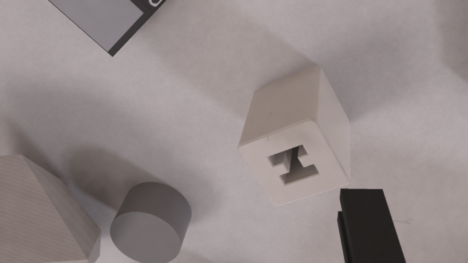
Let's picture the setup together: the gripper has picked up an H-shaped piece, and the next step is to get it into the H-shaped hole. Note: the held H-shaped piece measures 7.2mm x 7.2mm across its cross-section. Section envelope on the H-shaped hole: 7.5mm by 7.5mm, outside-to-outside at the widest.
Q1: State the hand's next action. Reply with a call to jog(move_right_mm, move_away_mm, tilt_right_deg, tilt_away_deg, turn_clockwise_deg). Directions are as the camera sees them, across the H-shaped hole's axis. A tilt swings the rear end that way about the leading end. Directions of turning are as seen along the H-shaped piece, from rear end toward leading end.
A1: jog(-12.4, -0.5, -7, 3, -29)
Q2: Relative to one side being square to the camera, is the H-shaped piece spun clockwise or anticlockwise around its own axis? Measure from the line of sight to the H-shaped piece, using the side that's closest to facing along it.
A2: clockwise
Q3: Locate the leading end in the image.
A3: (359, 204)
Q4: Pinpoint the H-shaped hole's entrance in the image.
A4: (293, 165)
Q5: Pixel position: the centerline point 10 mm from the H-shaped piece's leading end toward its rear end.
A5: (368, 243)
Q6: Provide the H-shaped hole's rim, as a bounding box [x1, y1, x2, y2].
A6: [268, 146, 317, 183]
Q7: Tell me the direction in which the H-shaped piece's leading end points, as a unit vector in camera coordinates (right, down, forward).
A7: [0.05, -0.52, 0.85]
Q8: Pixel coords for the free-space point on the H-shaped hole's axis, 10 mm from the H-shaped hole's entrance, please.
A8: (288, 199)
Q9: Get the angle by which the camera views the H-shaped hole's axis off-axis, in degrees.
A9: 38°
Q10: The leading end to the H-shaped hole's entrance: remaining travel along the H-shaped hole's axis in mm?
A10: 9.3 mm
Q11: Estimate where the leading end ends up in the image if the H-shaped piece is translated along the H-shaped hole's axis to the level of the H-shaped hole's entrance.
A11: (358, 171)
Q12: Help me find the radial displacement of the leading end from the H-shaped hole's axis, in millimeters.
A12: 12.4 mm
